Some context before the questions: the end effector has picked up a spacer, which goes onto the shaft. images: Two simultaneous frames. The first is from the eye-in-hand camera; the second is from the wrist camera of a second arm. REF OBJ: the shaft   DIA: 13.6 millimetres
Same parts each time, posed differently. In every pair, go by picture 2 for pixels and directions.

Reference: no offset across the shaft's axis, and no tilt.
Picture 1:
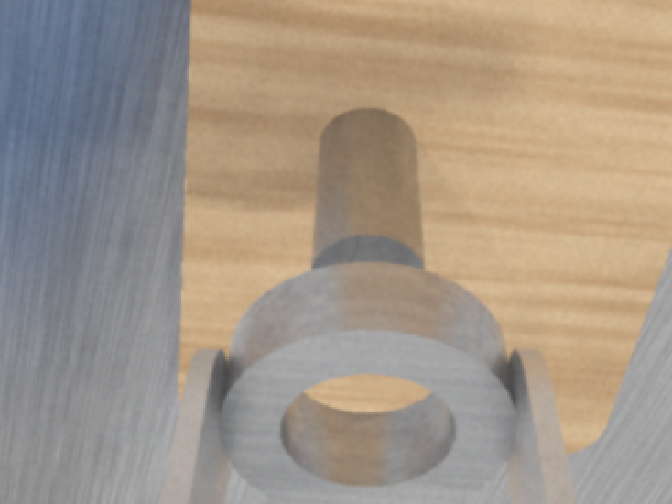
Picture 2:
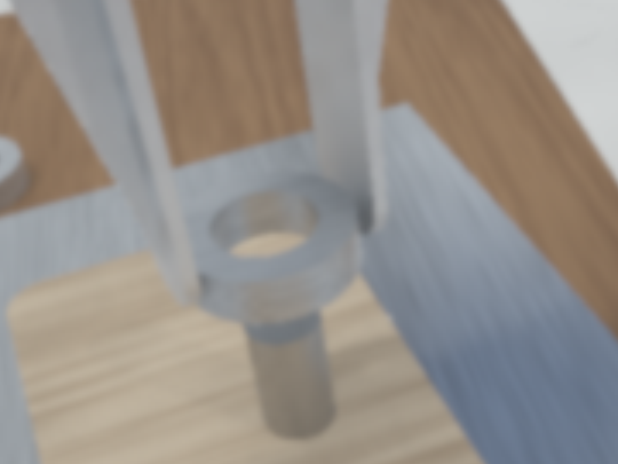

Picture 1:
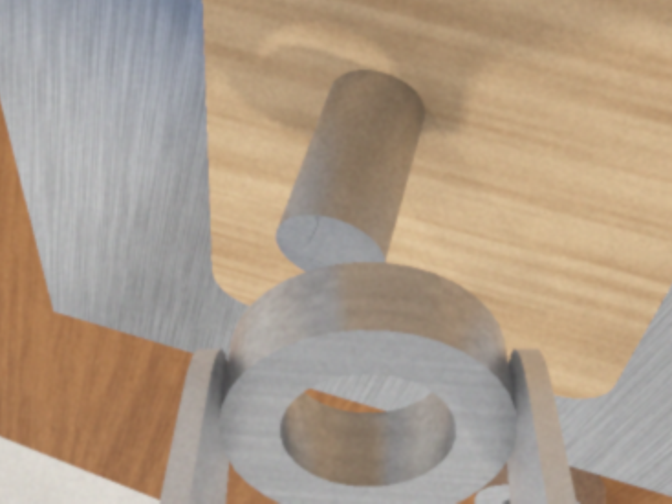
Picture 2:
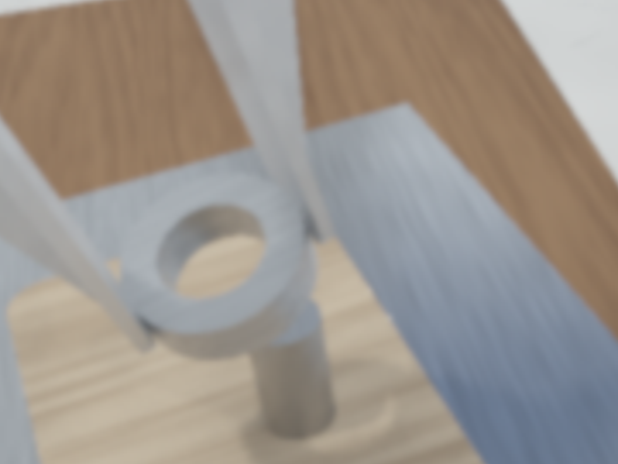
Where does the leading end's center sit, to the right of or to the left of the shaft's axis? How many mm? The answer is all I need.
left, 7.4 mm
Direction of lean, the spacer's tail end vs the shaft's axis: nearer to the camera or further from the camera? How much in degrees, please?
nearer, 15°
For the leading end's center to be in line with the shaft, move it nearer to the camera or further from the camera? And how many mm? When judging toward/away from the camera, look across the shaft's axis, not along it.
further, 3.2 mm
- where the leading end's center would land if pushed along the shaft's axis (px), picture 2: (241, 339)
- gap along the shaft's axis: 12.6 mm

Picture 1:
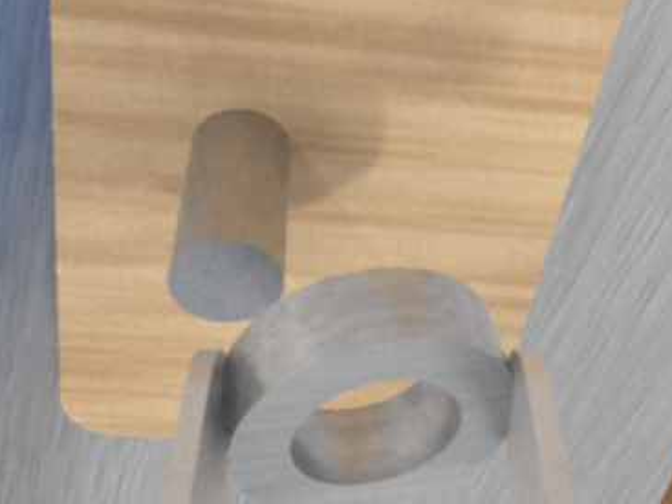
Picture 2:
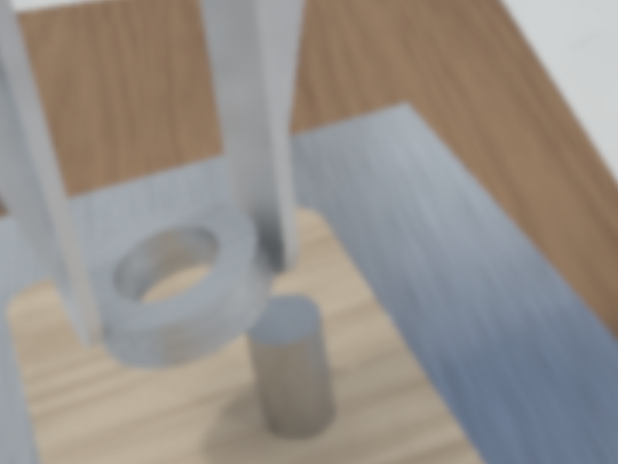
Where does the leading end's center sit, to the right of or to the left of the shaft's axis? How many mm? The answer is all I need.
left, 14.8 mm
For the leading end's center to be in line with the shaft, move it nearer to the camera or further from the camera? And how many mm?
further, 3.8 mm
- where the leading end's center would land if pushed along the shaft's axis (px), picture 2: (199, 351)
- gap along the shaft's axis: 10.6 mm

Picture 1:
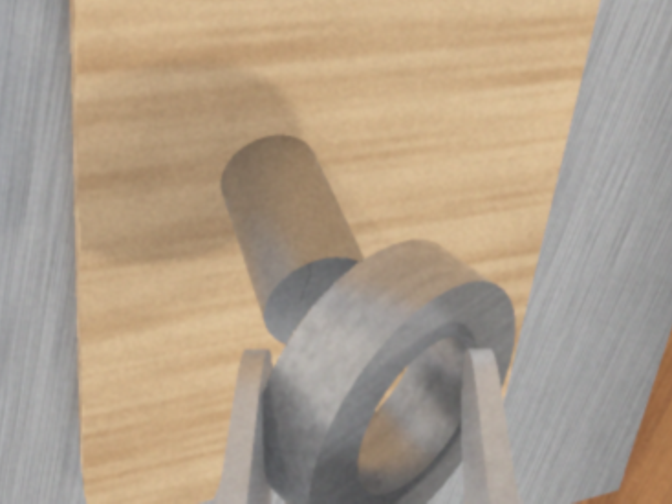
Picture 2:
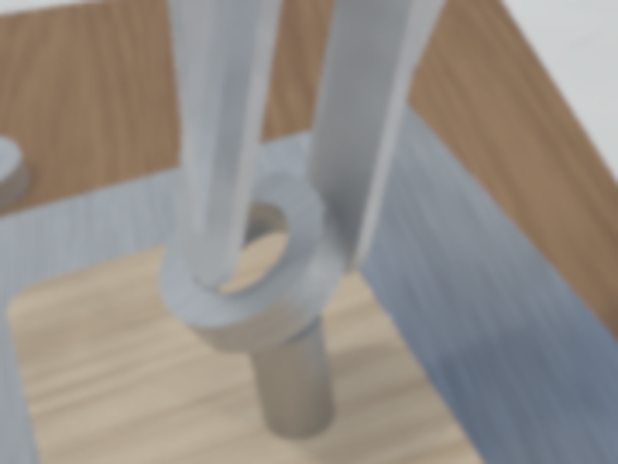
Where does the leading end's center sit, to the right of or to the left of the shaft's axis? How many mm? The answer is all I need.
left, 1.3 mm
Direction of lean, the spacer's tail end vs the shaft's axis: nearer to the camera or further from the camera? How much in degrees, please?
nearer, 9°
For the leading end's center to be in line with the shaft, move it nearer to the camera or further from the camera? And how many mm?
further, 1.3 mm
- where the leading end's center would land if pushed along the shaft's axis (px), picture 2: (275, 324)
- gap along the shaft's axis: 10.4 mm

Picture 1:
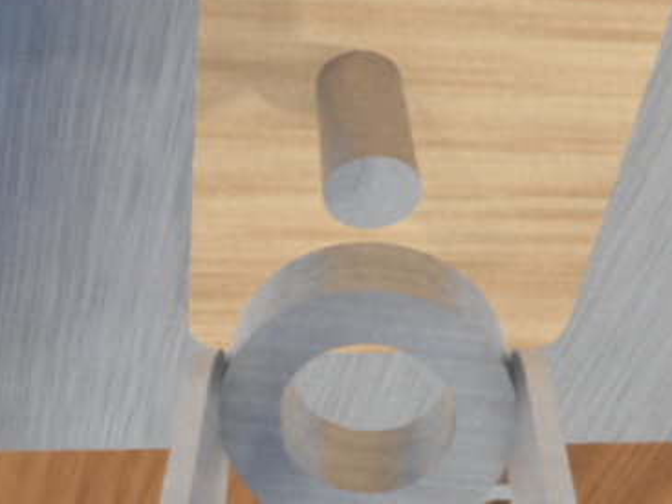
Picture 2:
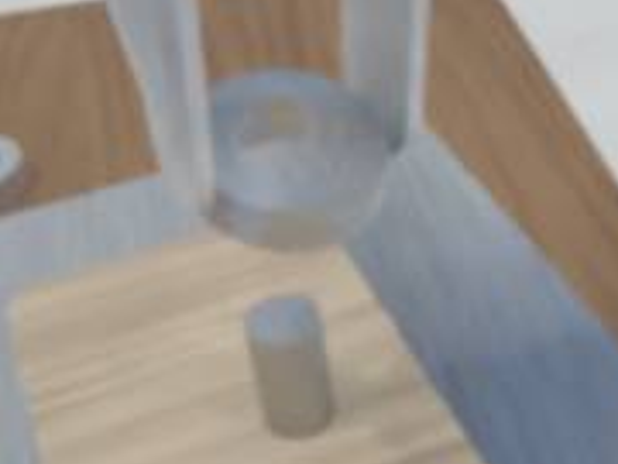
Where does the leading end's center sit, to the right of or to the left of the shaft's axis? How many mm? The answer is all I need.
right, 4.4 mm
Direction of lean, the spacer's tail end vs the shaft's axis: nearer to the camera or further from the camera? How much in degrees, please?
nearer, 13°
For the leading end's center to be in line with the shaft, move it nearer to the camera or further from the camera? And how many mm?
further, 3.2 mm
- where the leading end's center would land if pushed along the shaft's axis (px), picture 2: (309, 325)
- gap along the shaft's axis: 29.4 mm

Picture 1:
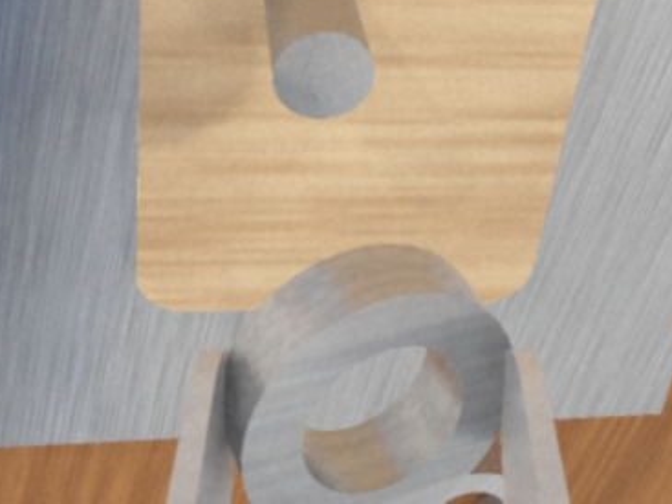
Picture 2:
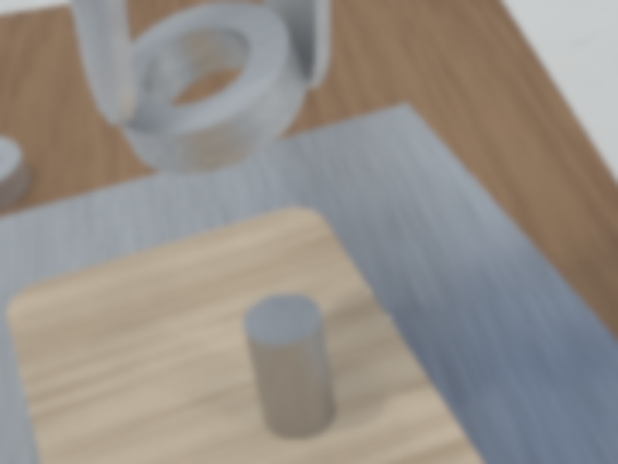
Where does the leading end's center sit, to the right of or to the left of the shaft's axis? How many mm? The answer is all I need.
left, 3.7 mm
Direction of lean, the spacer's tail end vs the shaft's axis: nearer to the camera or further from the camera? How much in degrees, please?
nearer, 9°
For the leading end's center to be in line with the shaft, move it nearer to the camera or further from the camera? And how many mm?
nearer, 14.3 mm
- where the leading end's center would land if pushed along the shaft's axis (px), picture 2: (251, 272)
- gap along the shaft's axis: 33.8 mm
